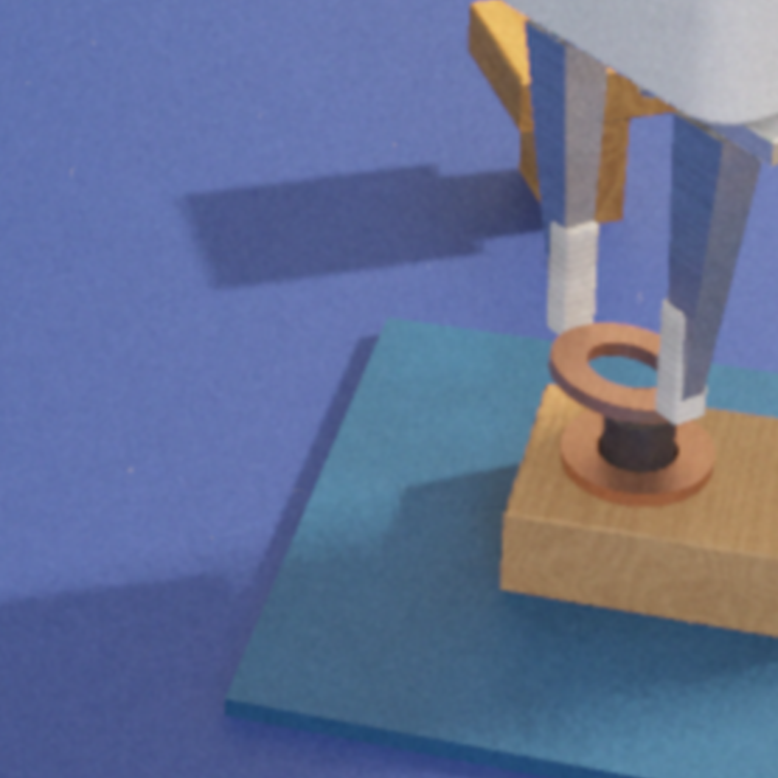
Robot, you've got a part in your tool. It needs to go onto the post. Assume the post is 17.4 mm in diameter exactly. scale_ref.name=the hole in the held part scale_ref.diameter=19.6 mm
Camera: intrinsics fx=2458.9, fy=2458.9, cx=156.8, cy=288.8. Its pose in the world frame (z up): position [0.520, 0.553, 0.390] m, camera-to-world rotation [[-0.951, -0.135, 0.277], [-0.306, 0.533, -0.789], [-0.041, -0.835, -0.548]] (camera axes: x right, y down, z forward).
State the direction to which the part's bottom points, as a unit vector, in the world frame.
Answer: [0.14, 0.07, -0.99]
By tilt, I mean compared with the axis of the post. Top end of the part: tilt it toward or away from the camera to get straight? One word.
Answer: toward
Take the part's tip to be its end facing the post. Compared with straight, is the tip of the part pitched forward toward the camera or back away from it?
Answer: The tip is pitched forward toward the camera.
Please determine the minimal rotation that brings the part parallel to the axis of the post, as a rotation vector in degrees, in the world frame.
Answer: [-4, 8, 0]
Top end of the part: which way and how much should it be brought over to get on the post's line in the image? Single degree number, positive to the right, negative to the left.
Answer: -9°
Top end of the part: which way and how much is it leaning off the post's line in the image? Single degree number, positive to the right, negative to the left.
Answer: 9°
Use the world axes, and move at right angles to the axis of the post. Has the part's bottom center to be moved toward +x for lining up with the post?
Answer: no
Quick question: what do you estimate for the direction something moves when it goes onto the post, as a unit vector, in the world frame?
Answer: [0.00, 0.00, -1.00]
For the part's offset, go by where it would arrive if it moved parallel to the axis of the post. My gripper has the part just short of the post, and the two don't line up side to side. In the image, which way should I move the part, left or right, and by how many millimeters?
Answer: Right, 4 mm
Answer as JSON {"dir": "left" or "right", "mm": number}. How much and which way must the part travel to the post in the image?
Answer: {"dir": "right", "mm": 4}
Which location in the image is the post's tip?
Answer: (641, 408)
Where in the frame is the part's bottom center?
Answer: (624, 379)
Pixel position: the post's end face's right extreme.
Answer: (678, 411)
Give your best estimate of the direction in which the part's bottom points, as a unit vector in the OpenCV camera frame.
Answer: [-0.12, 0.84, 0.52]
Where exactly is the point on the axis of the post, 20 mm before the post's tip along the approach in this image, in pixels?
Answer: (646, 338)
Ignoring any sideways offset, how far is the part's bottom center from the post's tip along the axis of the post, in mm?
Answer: 8 mm
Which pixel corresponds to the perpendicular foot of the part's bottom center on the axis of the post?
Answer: (643, 379)
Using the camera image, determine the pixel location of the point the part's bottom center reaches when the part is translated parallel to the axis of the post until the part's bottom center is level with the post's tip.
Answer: (622, 408)
